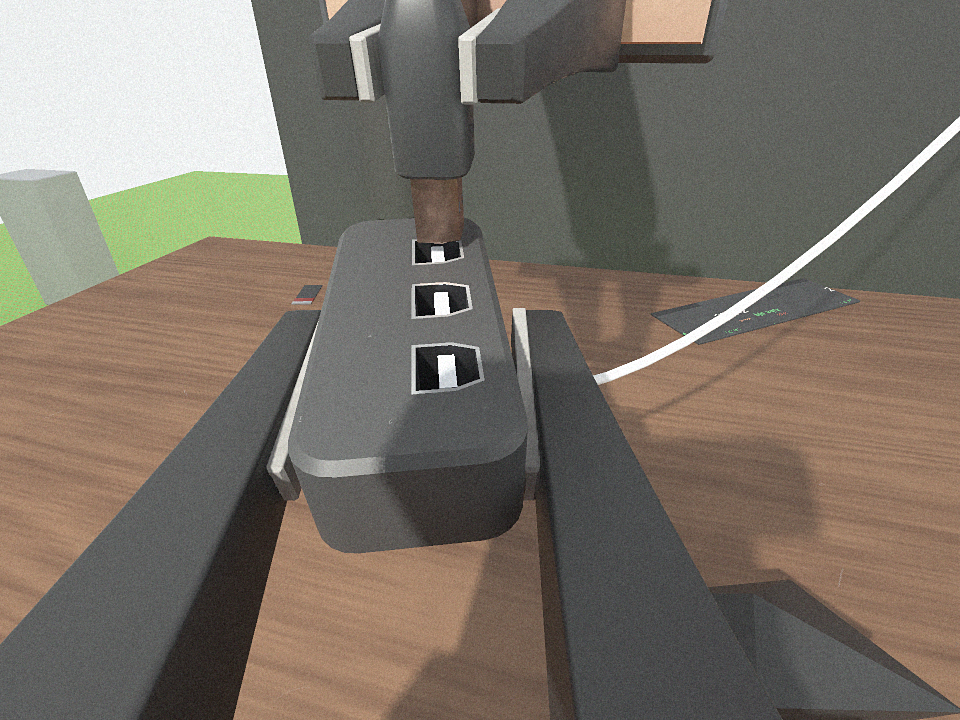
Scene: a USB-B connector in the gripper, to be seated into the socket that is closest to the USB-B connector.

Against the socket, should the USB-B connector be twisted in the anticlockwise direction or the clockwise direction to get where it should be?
anticlockwise

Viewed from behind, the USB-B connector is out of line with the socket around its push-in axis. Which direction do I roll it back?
Counterclockwise

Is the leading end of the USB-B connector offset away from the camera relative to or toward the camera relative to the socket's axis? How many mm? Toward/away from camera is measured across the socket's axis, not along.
2.4 mm away

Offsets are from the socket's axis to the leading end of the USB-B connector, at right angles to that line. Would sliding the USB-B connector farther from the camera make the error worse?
Yes

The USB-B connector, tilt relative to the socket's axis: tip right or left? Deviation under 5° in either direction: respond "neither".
neither

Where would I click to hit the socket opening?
(437, 250)

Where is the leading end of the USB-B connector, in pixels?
(441, 233)

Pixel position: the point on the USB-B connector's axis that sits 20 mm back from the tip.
(432, 112)

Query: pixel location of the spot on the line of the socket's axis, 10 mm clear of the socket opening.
(433, 195)

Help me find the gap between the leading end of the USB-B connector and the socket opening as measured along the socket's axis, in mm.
2.0

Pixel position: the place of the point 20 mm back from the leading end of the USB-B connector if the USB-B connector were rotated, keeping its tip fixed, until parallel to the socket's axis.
(433, 111)

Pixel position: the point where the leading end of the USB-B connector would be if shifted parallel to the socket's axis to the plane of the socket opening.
(442, 244)

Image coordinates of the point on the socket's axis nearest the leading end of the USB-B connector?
(436, 239)

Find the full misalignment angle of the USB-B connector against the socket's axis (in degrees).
1
